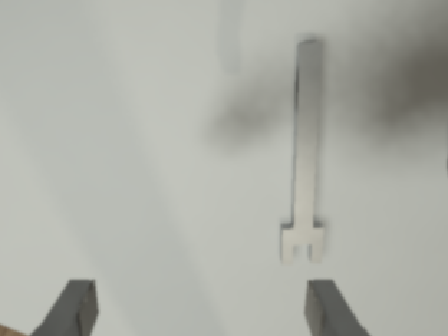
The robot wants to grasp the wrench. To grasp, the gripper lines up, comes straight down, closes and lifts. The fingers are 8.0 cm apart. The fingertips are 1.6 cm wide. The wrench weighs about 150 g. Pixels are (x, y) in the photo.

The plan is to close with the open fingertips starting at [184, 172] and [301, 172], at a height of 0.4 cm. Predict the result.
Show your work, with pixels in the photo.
Way in: a finger hits the wrench at [302, 185].
Answer: A finger hits the wrench on the way in.
